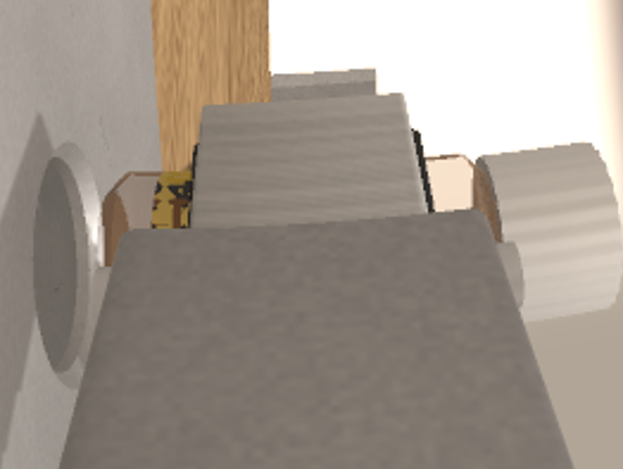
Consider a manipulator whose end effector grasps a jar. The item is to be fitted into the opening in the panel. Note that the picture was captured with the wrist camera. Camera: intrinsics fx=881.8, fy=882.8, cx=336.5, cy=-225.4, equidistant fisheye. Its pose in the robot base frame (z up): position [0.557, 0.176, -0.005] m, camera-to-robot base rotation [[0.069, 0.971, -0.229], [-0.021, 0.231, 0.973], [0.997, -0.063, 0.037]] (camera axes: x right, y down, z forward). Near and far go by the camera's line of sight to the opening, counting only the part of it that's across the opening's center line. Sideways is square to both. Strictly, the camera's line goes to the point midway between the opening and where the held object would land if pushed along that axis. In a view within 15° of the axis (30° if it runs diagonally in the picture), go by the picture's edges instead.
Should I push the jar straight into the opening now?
Yes. It's lined up and straight, so push it straight in.
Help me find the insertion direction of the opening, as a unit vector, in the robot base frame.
[0.00, 0.00, -1.00]
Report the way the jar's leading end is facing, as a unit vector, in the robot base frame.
[0.00, 0.00, -1.00]
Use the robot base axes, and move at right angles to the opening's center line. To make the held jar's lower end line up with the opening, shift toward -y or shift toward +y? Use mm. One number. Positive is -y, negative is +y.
0
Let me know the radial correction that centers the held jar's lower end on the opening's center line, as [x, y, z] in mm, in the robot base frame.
[0.5, -0.1, 0.0]
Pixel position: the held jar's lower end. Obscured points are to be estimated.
(115, 261)
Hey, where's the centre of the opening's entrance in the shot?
(74, 265)
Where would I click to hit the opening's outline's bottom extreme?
(77, 373)
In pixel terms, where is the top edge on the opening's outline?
(73, 158)
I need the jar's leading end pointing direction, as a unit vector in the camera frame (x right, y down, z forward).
[-1.00, 0.06, -0.04]
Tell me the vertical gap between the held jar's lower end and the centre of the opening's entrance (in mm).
5 mm
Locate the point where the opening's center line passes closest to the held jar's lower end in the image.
(115, 266)
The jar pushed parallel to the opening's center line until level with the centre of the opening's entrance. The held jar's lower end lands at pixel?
(74, 260)
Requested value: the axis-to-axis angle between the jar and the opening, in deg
0.0°
